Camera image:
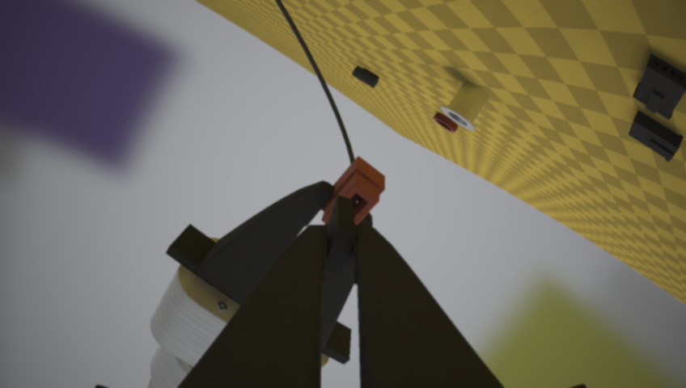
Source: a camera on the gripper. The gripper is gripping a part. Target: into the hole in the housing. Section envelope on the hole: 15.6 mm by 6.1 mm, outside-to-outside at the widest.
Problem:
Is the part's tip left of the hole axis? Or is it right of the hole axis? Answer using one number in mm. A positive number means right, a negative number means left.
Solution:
-3.6

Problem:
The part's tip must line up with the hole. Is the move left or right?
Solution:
right

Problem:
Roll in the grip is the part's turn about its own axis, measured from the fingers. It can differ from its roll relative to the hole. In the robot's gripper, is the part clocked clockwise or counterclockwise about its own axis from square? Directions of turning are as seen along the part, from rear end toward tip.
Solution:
clockwise

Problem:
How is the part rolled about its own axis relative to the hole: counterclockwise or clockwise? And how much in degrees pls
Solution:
20° counterclockwise

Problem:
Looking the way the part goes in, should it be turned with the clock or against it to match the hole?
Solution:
With it

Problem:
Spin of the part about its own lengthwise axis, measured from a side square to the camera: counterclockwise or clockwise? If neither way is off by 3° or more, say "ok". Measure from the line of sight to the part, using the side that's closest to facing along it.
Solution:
clockwise

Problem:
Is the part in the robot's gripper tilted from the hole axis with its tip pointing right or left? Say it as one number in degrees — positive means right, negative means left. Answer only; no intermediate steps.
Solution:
-7

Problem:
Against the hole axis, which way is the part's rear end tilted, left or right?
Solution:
right

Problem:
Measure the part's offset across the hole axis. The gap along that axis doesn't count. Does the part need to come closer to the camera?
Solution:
No.

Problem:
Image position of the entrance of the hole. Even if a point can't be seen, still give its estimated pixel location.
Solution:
(349, 211)

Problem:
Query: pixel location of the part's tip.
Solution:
(339, 214)

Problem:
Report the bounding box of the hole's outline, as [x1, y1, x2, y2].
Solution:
[331, 192, 368, 229]

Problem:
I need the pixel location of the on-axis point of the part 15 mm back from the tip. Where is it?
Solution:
(339, 238)

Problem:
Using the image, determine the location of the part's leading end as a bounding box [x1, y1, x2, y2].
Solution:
[326, 194, 352, 232]

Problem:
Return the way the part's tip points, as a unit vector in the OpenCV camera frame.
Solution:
[-0.01, -0.48, 0.88]

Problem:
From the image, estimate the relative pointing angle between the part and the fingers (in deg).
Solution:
7

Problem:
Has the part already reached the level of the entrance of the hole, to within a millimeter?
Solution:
no

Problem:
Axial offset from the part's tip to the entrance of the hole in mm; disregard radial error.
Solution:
7.2 mm

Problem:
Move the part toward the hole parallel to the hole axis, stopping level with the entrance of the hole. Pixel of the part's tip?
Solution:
(341, 204)
